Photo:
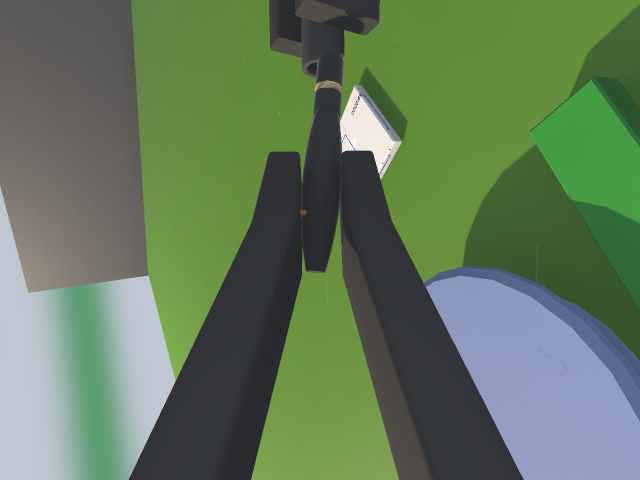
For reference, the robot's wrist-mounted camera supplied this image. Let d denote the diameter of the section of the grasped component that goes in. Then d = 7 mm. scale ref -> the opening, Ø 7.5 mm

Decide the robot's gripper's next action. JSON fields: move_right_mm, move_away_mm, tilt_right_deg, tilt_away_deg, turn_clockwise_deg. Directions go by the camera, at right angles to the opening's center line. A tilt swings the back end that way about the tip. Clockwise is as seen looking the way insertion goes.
{"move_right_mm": -2.6, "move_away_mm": 7.0, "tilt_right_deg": 5, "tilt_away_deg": 6, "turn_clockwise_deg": 0}
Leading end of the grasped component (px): (330, 61)
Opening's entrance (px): (321, 69)
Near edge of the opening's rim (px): (321, 62)
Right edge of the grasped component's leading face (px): (344, 61)
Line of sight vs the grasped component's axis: 56°
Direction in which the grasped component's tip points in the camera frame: [0.07, -0.98, 0.19]
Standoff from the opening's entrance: 1 mm
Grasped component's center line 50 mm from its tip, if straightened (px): (333, 252)
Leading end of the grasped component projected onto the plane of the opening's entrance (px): (330, 55)
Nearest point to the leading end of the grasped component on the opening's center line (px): (321, 74)
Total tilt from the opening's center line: 7°
